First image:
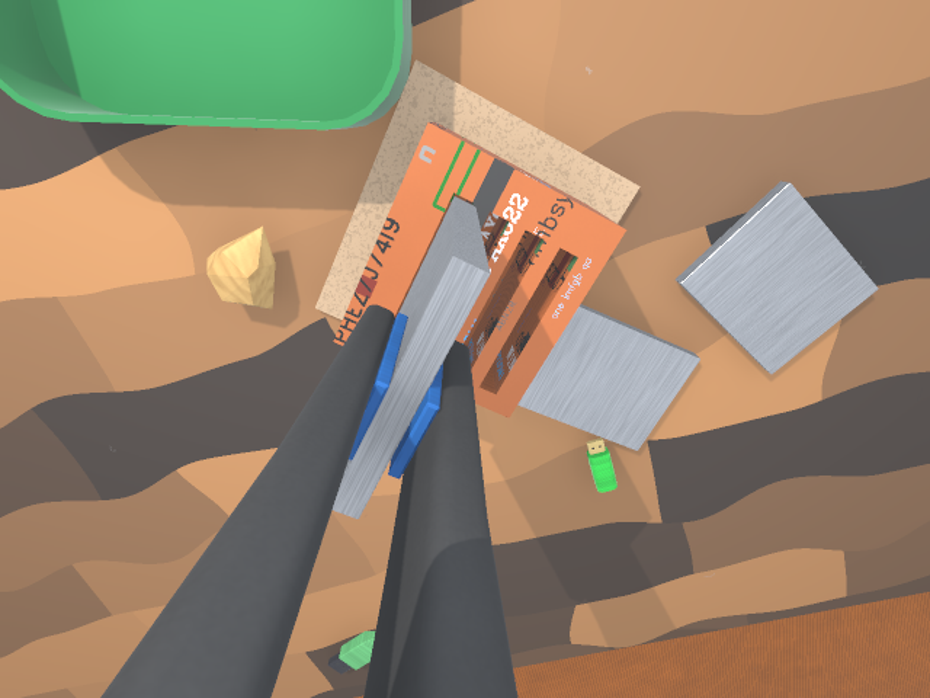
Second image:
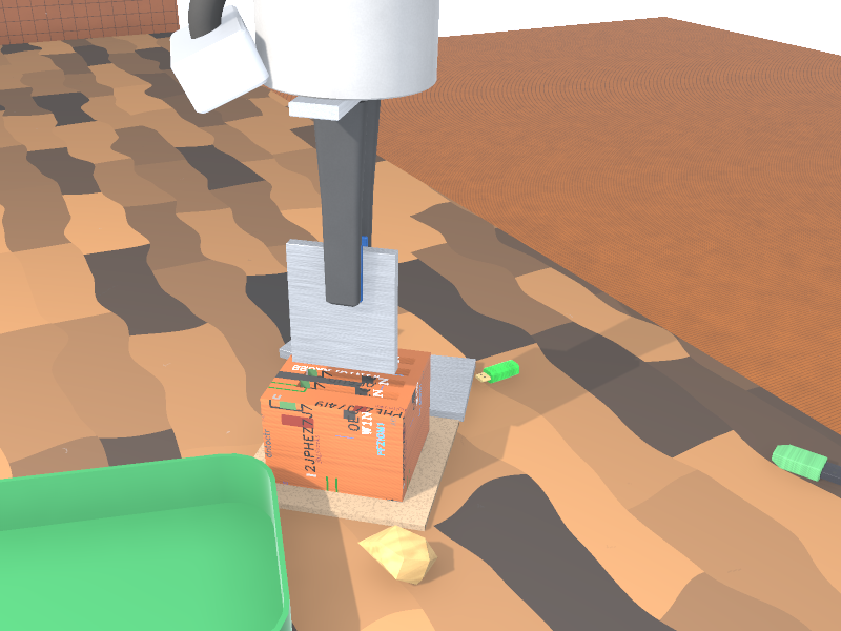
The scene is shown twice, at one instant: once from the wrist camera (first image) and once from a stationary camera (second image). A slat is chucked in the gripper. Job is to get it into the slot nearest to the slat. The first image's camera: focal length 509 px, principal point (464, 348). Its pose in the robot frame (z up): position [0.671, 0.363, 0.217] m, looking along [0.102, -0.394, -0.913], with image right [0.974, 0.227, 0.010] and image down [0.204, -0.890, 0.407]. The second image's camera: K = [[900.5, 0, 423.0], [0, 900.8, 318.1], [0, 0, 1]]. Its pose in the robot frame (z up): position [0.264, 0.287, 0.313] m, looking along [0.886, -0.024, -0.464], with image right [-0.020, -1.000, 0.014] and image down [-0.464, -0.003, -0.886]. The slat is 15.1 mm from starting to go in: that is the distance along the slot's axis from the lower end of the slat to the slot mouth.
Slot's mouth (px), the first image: (425, 277)
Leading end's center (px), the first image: (423, 288)
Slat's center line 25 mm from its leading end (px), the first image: (417, 318)
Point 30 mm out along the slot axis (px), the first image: (418, 308)
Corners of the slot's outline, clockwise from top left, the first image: (453, 192), (473, 203), (400, 352), (381, 344)
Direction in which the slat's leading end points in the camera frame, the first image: [-0.01, -0.41, 0.91]
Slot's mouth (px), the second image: (347, 390)
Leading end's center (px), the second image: (344, 365)
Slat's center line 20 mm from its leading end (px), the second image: (343, 331)
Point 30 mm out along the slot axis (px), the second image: (346, 340)
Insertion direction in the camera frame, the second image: [-0.01, 0.89, 0.46]
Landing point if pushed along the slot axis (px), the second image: (345, 389)
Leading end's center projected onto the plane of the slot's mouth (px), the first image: (426, 274)
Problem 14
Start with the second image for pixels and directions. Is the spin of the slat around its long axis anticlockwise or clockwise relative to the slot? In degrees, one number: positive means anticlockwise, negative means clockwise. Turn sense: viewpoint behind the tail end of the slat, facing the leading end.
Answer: 0
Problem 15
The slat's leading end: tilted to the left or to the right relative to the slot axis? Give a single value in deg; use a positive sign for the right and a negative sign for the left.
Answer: 0
